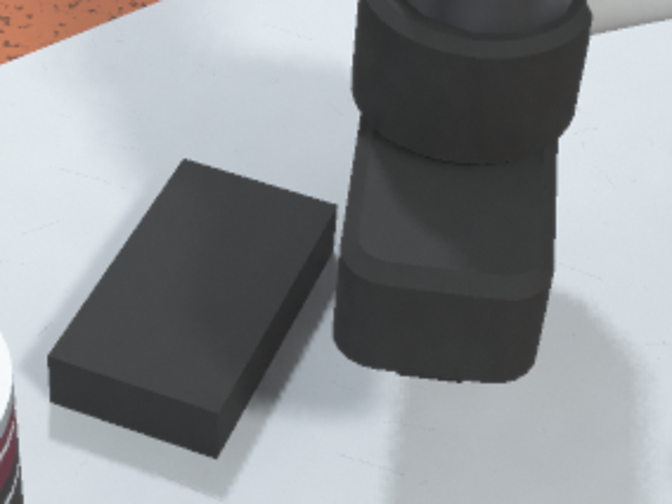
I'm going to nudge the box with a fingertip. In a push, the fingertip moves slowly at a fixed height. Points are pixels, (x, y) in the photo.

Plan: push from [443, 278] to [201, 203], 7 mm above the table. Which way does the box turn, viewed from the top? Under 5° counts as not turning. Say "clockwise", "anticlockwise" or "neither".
anticlockwise
